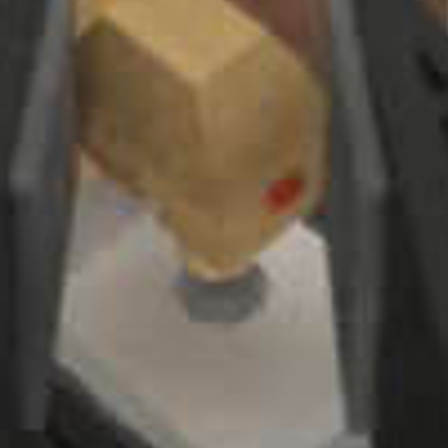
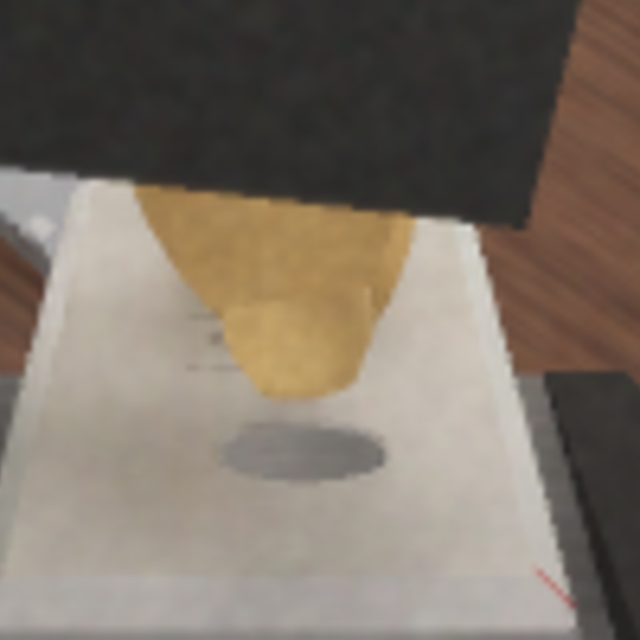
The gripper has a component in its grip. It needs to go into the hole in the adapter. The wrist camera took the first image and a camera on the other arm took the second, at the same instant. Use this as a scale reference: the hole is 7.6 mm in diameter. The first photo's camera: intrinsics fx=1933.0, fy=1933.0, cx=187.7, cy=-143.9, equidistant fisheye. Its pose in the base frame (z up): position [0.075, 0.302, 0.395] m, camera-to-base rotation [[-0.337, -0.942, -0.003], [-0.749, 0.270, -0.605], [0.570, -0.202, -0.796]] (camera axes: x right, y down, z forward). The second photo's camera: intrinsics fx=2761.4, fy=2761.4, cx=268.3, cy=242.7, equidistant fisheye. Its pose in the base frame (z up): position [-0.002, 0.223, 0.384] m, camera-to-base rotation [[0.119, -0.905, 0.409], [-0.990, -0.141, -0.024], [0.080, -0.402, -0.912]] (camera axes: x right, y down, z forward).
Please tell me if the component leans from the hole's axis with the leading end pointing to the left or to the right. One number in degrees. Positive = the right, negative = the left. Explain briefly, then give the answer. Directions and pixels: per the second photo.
Leading end at (308, 382)
10 mm back along its center line: (274, 169)
If it were straight, that would be at (309, 166)
The difference has a component of 34.1 px to the left
At about 22.9 px/mm, that's 34.1 / 22.9 = 1.5 mm
Its tail end leans asin(1.5 / 10) = 9° that way, so its leading end points to the right
Answer: 9

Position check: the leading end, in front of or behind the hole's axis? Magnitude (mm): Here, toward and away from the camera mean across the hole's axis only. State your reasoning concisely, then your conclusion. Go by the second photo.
The second photo: leading end at (308, 382), hole at (302, 449)
The first photo: leading end at (220, 258), hole at (219, 286)
Let g be the gap along the axis, d the offset away from the second photo's camera, and s the offset to the right in the second photo
s ≈ 0.2 mm
In the second photo it looks 3.0 mm out along the axis: 0.94 g + 0.35 d = 3.0
In the first photo it looks 0.0 mm across the axis (right is positive): -0.68 d + 0.74 s = 0.0
Solving: g = 3.1 mm, d = 0.2 mm
Answer: Behind, 0.2 mm
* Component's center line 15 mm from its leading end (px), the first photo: (202, 142)
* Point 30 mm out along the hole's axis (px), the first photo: (225, 8)
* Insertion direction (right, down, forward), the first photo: [0.00, 0.80, 0.60]
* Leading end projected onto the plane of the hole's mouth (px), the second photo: (307, 447)
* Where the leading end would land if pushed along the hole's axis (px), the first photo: (219, 283)
